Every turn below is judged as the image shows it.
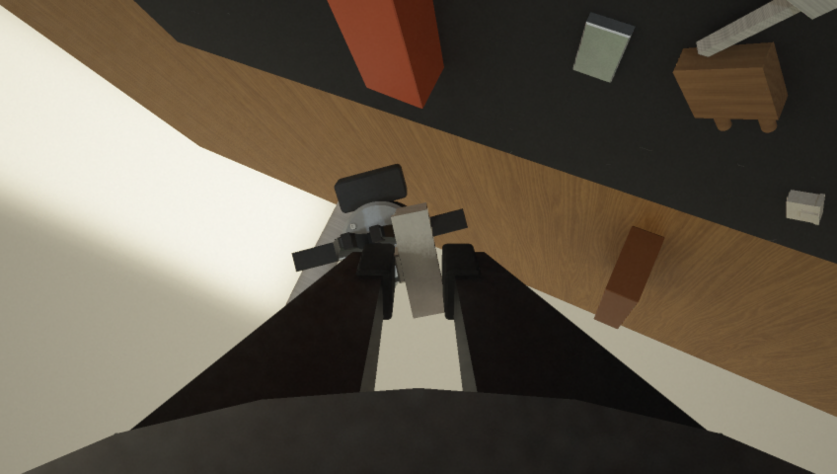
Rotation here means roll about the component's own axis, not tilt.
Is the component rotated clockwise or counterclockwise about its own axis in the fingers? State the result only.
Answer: Counterclockwise
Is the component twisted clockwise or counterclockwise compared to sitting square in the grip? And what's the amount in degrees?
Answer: Counterclockwise, 12°
